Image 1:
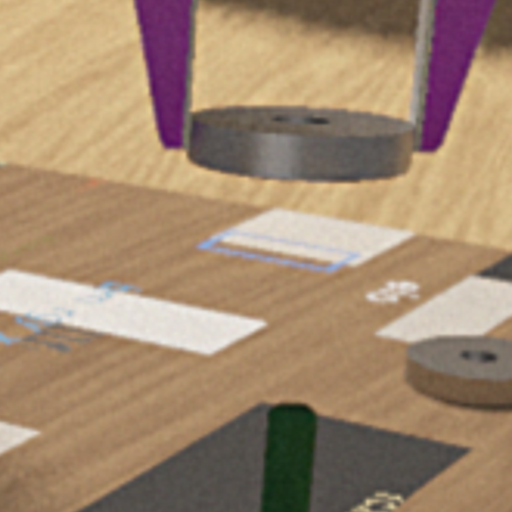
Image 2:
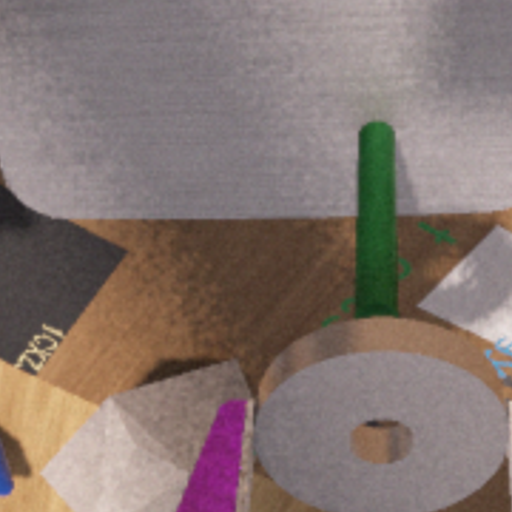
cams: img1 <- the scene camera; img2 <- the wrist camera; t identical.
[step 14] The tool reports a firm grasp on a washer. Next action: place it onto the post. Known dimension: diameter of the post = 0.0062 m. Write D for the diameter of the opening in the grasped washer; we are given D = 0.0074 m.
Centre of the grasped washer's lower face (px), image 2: [381, 406]
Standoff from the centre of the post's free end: 27 mm
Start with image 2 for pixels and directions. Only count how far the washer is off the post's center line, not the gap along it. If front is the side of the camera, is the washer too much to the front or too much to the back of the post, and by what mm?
Too much to the front, 14 mm.
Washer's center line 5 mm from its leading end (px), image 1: [301, 123]
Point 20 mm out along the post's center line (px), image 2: [376, 437]
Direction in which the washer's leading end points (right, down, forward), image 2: [0.00, -0.43, 0.90]
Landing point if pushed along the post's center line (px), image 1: [281, 370]
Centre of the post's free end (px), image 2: [376, 322]
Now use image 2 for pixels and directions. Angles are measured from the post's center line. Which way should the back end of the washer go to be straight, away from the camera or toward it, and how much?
Away from the camera, 5 degrees.
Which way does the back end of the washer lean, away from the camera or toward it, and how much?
Toward the camera, 5 degrees.
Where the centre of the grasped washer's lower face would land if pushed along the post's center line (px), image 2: [381, 246]
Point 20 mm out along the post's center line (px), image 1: [306, 248]
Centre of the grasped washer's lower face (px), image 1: [298, 164]
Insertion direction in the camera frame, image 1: [-0.02, 0.92, 0.38]
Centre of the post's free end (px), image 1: [293, 407]
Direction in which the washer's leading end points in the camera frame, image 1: [-0.03, 0.95, 0.31]
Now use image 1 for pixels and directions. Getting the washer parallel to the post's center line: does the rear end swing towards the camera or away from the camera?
Towards
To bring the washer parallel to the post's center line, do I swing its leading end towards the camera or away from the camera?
Away
